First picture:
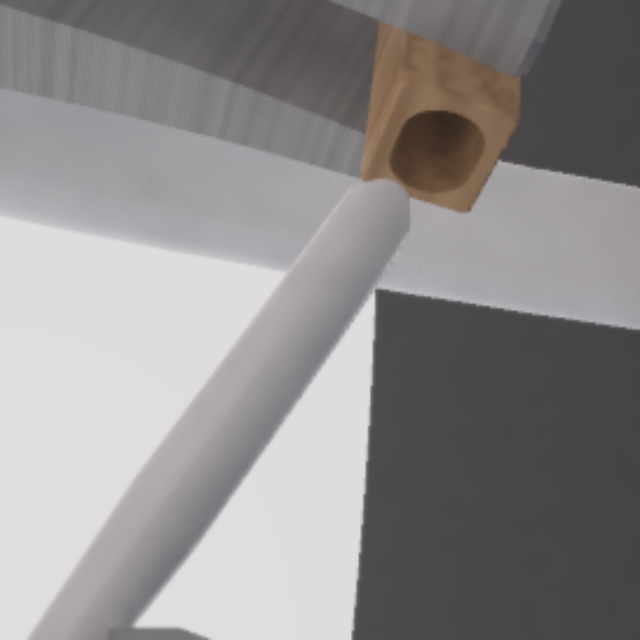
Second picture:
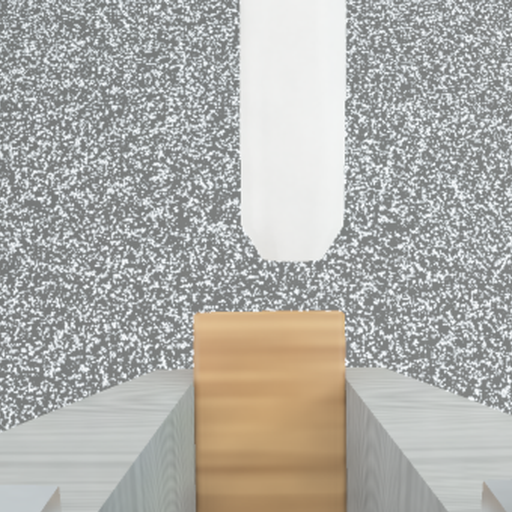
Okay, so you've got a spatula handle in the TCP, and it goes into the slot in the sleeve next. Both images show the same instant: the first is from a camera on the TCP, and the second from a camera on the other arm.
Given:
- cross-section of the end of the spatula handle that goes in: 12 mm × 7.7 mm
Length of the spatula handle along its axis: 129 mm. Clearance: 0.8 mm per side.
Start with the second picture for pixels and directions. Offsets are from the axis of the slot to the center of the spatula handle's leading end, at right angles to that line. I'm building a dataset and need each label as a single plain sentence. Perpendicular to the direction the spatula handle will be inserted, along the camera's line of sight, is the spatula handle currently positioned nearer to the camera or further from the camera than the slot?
It is positioned nearer to the camera.

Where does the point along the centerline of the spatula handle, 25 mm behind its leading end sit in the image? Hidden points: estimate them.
(292, 46)

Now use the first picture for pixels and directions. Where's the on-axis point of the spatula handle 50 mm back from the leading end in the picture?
(130, 562)

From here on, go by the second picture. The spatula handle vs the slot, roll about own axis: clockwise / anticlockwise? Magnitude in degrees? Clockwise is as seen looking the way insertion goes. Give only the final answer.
0°

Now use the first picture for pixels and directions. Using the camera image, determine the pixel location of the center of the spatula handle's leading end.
(387, 203)

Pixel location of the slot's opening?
(436, 152)

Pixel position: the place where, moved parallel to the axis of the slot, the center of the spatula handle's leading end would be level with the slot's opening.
(392, 157)

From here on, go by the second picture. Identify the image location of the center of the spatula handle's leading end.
(292, 257)

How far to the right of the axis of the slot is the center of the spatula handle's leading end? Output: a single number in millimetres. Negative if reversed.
3

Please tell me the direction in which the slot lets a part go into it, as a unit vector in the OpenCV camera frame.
[0.01, 1.00, 0.01]

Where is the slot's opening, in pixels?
(269, 317)

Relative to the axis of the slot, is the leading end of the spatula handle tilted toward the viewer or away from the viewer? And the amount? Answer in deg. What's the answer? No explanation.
away, 21°

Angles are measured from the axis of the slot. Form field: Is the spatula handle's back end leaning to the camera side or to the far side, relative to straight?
The back end leans 21° to the camera side.

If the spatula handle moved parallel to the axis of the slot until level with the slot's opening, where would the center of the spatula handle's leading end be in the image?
(293, 313)

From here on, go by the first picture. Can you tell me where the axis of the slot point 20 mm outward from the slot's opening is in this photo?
(422, 300)

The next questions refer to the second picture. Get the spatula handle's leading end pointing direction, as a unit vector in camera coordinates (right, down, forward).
[0.00, 0.93, 0.36]

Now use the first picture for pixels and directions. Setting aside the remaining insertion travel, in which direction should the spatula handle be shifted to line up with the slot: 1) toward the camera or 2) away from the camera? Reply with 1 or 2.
1
